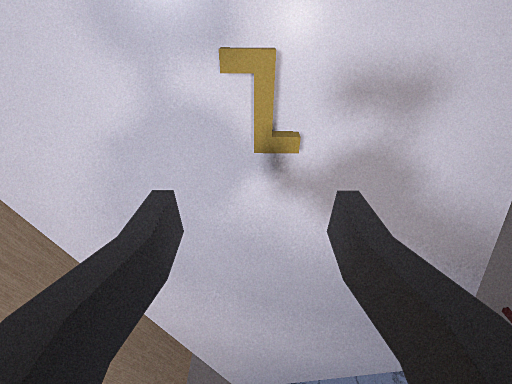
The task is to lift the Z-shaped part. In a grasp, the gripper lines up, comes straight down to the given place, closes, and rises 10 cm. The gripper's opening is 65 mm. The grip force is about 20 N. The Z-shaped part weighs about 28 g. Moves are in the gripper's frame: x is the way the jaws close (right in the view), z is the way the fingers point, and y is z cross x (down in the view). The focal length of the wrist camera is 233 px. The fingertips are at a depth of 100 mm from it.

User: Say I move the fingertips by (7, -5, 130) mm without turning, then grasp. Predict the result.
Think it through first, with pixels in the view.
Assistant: Open fingertips: (226, 109) and (301, 109)
Their height above the table: 7 mm
Way in: clear.
The fingers overlap it by 7 mm from their tips.
Width at the pads: 15 mm
Once gripped, the pads press on it head-on.
Weight: about 28 g
Center of mass: (263, 105), 3 mm horizontally from the middle of where it's gripped
The pads can hold that.
Answer: It's held firmly, and lifts cleanly.

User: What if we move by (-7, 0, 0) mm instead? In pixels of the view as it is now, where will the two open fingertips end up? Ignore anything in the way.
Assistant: (163, 212) and (315, 212)

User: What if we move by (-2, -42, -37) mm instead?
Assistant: (76, 174) and (414, 174)

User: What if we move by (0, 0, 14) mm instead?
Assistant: (186, 193) and (322, 193)

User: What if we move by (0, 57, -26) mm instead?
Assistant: (187, 337) and (322, 337)

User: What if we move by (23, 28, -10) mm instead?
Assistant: (234, 271) and (374, 271)

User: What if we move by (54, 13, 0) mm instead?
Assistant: (302, 233) and (443, 233)

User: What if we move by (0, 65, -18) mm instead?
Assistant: (193, 328) and (316, 328)

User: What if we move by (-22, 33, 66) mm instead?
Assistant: (181, 187) and (269, 187)
